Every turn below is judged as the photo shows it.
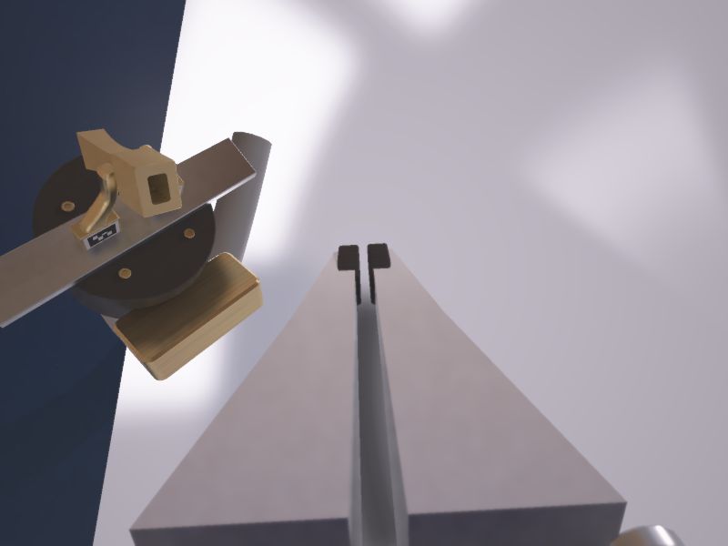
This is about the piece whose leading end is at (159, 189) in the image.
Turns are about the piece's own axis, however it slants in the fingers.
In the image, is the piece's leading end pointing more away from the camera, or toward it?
toward
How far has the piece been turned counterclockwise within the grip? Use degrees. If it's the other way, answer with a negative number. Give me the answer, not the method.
-16
